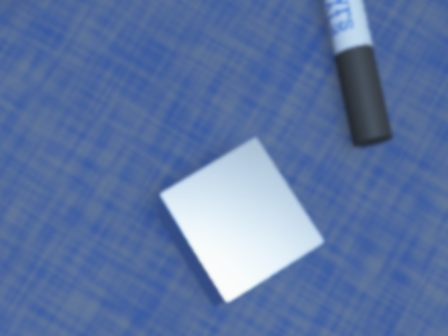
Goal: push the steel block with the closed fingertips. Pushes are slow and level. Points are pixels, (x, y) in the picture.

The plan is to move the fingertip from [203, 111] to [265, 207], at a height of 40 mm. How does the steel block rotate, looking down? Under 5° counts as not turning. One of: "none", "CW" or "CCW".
CW
